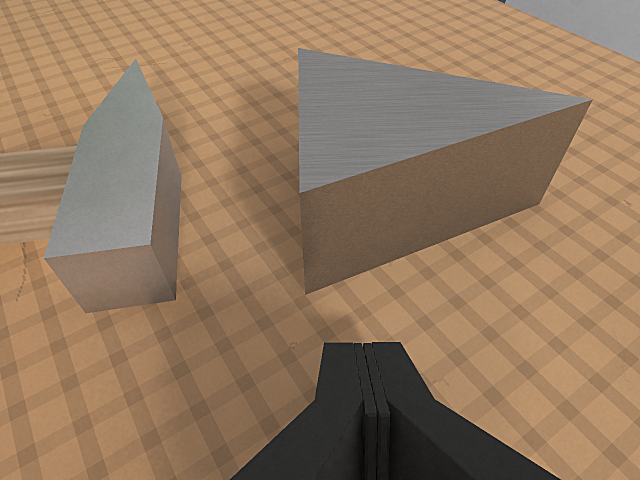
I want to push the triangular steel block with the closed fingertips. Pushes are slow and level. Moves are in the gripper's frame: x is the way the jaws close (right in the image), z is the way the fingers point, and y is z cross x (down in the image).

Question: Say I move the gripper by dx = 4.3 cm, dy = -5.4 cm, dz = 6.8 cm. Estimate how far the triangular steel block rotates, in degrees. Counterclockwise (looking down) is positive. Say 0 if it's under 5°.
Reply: 27

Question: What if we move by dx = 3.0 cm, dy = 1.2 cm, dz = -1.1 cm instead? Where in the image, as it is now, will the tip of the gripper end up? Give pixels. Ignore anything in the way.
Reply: (495, 452)

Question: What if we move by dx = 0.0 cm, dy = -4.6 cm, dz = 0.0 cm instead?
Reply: (364, 198)

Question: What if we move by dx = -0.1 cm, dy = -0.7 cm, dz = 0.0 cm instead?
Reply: (356, 353)

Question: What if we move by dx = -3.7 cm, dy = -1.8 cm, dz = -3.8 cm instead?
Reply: (160, 395)

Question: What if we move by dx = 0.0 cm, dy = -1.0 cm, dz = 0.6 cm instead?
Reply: (360, 334)
